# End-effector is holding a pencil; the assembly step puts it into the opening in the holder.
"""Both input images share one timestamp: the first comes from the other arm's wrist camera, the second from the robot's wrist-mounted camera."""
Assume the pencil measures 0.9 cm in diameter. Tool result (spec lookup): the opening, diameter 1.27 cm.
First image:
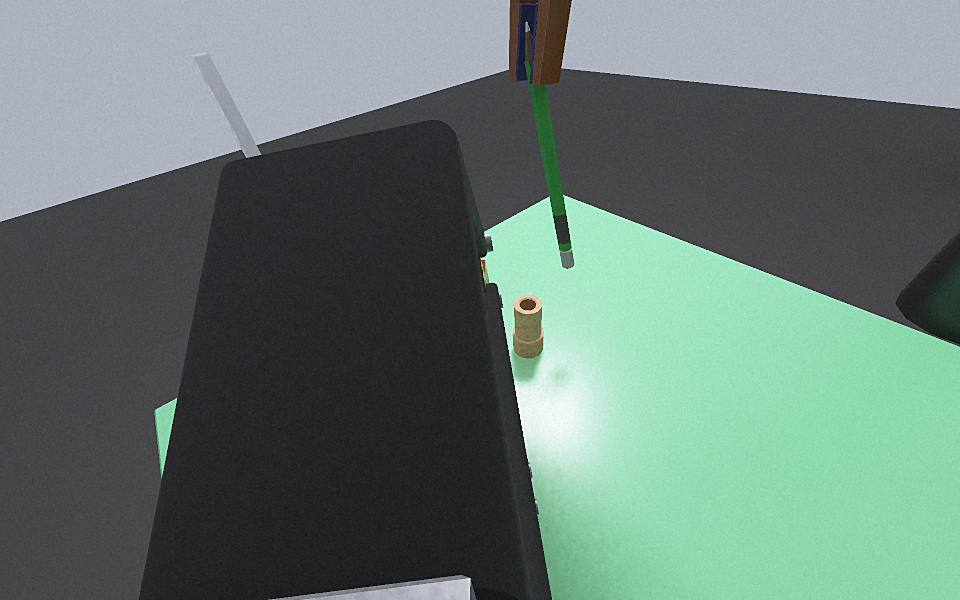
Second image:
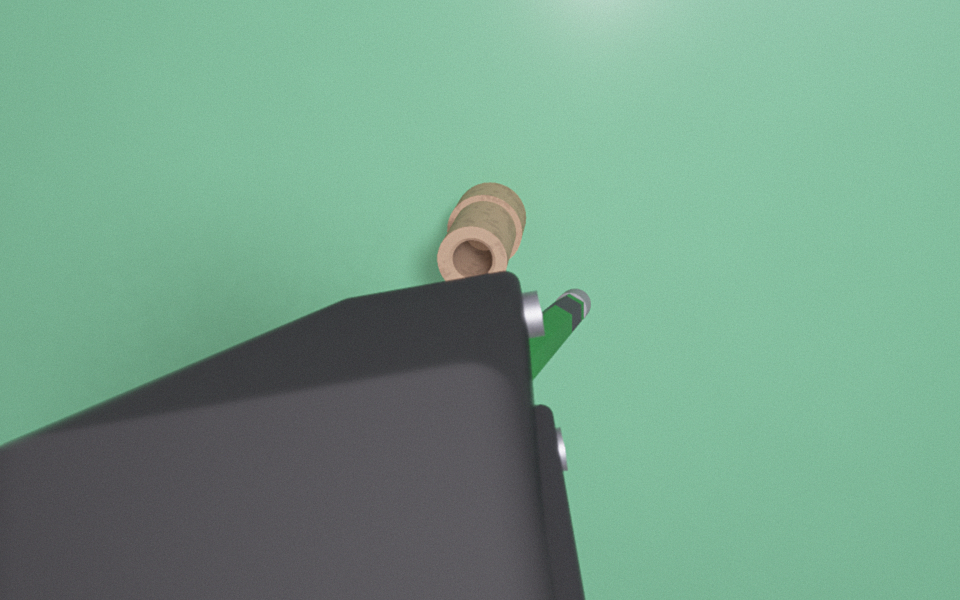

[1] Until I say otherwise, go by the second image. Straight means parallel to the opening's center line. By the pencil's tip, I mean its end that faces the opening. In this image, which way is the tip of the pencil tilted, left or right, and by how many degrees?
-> Right, 8.3 degrees

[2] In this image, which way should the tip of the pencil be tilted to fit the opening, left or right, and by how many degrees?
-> Left, 8.3 degrees

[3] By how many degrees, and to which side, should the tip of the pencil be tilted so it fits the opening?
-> 8.3° to the left

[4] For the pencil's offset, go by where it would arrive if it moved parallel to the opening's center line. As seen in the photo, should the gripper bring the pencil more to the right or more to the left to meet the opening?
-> It should bring it more to the left.

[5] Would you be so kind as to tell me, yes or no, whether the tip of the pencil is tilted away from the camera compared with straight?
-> Yes
